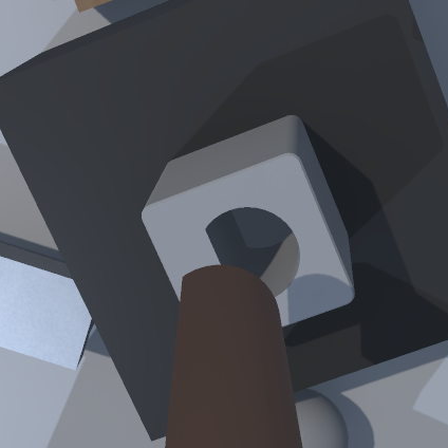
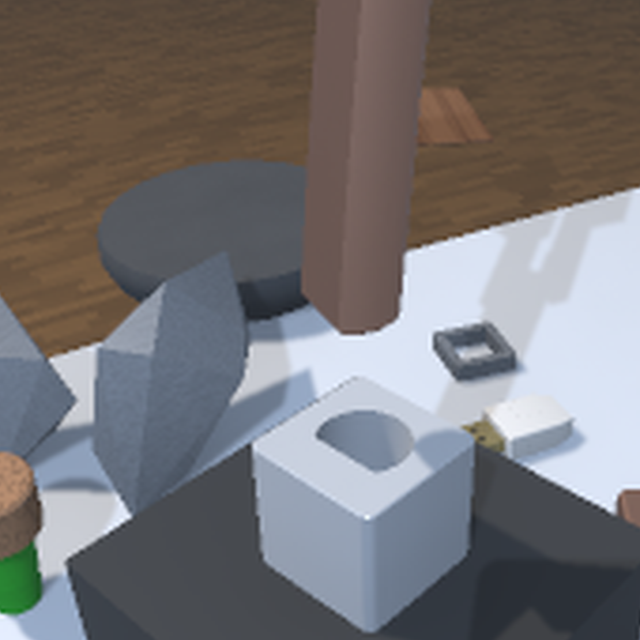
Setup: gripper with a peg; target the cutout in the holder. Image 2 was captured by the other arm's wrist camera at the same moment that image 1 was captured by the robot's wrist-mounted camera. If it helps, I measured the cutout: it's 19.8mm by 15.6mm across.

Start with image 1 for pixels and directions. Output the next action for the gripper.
Swing the peg's back end 5° left and 4° away from the camera, pivoting on its tip. Twist it 20° counterclockwise, as seen from its back end. Move the peg 3.0 mm right. Then push it straight in.
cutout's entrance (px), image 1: (248,256)
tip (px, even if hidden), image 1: (219,319)
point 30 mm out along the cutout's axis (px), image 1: (237,325)
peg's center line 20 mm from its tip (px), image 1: (219,375)
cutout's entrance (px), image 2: (363,440)
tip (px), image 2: (346,312)
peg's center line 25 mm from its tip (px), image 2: (355,182)
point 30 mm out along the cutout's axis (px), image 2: (362,311)
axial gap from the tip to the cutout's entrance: 30.0 mm
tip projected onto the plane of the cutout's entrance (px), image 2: (348,442)
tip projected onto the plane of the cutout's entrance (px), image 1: (233,251)
